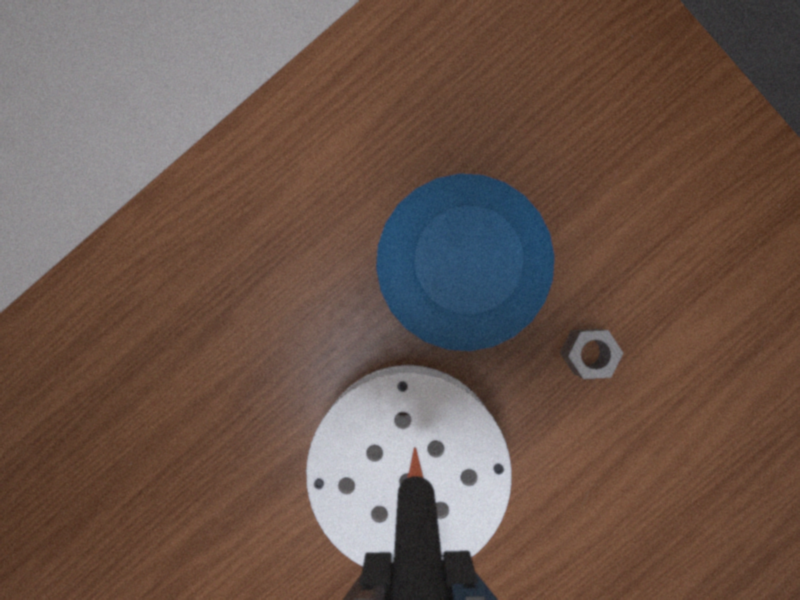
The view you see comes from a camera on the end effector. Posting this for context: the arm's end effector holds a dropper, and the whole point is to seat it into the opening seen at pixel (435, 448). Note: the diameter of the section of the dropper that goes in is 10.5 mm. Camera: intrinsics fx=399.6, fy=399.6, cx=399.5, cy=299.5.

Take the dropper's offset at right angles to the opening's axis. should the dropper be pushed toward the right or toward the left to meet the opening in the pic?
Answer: toward the right
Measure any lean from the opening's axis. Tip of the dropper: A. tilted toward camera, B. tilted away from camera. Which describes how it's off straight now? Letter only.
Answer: A
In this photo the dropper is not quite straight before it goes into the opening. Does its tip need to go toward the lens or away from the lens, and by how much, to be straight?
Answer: Away from the lens, 3°
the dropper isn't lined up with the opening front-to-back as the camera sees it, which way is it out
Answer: forward, toward the camera
